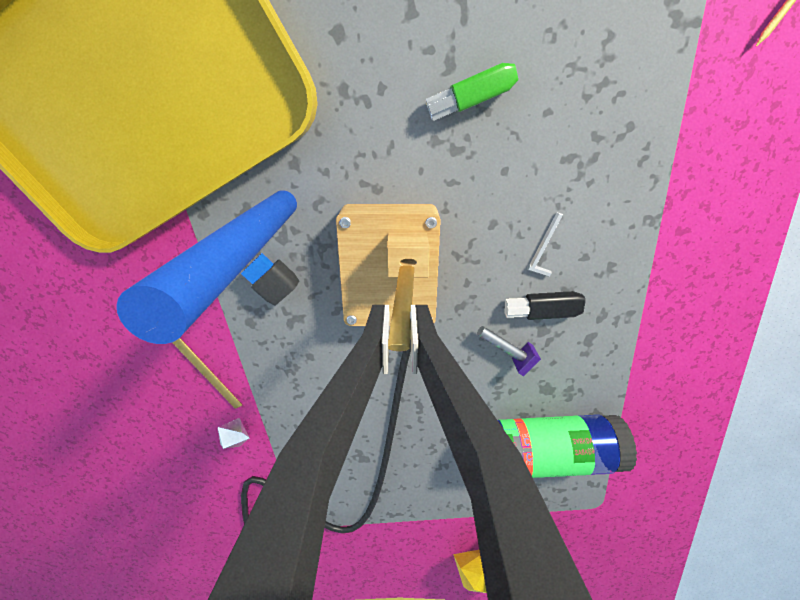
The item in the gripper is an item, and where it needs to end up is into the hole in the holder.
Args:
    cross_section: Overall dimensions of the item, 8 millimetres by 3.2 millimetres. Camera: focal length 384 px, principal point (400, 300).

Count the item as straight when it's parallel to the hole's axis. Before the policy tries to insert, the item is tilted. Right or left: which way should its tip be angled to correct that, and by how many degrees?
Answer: Left, 3 degrees
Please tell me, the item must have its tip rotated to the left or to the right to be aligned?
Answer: To the left.
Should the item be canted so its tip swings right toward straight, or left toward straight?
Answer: Left
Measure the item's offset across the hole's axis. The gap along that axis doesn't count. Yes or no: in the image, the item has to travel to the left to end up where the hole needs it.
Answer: No
